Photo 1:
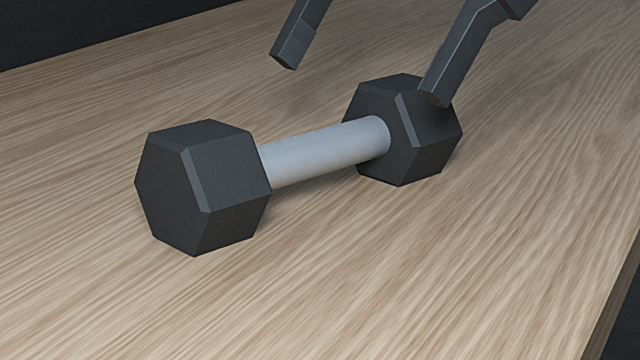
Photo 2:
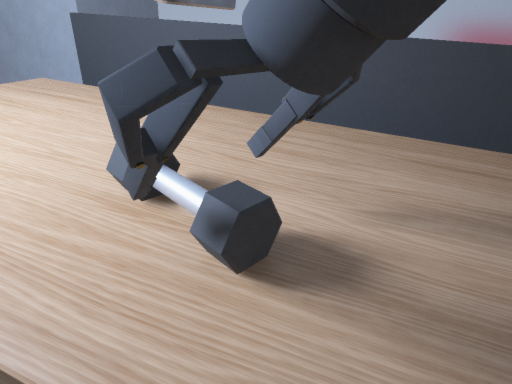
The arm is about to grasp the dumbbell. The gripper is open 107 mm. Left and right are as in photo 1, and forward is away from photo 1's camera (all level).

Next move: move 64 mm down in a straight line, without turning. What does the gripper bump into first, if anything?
The table
